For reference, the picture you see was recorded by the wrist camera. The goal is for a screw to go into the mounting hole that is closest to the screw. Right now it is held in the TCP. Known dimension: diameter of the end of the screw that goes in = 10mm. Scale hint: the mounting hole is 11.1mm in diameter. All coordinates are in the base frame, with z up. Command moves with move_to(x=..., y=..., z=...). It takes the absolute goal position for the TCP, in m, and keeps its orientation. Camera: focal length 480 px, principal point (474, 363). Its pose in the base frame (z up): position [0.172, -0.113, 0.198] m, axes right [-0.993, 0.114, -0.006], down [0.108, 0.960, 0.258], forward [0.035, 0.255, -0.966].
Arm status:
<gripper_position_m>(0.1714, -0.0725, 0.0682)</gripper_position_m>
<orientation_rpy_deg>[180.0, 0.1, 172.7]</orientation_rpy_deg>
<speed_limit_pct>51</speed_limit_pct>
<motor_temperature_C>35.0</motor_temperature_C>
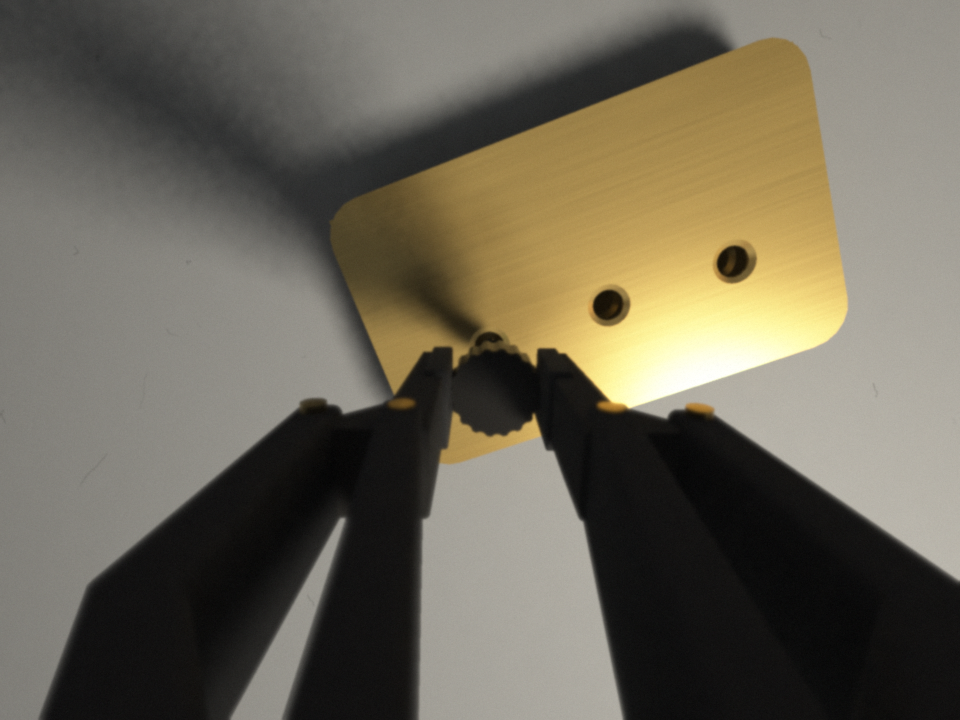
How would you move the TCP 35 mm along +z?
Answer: move_to(x=0.1714, y=-0.0725, z=0.1032)
